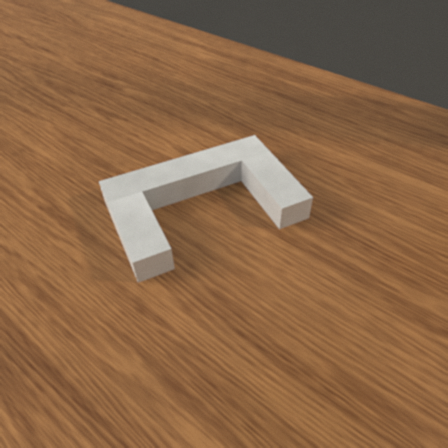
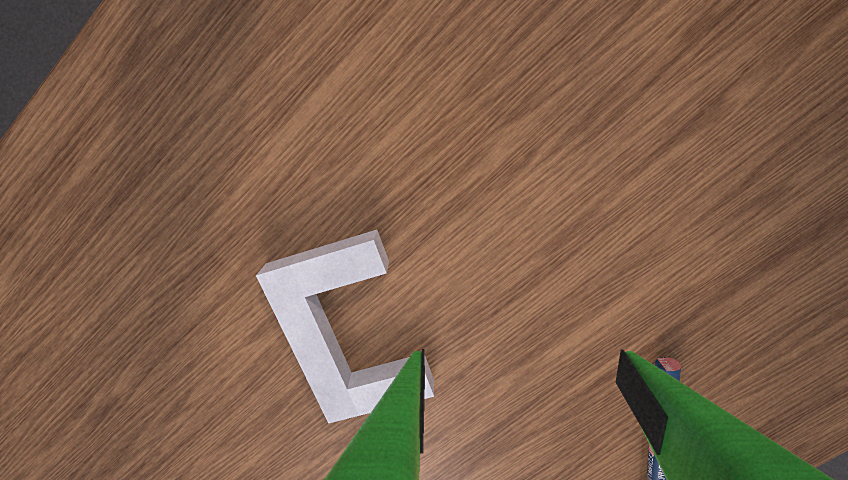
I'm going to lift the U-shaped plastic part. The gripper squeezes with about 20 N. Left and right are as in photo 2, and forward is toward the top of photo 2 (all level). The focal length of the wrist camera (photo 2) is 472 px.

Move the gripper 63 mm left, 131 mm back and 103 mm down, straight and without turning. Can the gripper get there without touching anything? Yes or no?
Yes

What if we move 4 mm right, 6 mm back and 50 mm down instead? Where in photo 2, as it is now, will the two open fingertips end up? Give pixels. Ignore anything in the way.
[436, 305] and [581, 305]

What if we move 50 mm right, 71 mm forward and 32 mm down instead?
[578, 125] and [766, 123]

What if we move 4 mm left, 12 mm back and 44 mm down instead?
[417, 325] and [564, 325]

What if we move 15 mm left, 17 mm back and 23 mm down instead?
[385, 368] and [548, 368]

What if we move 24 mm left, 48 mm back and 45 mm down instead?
[371, 396] and [509, 397]

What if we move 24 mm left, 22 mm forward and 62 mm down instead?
[371, 233] and [515, 233]

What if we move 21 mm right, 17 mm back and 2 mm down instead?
[487, 405] and [671, 406]

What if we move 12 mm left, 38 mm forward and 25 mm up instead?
[375, 292] and [629, 291]
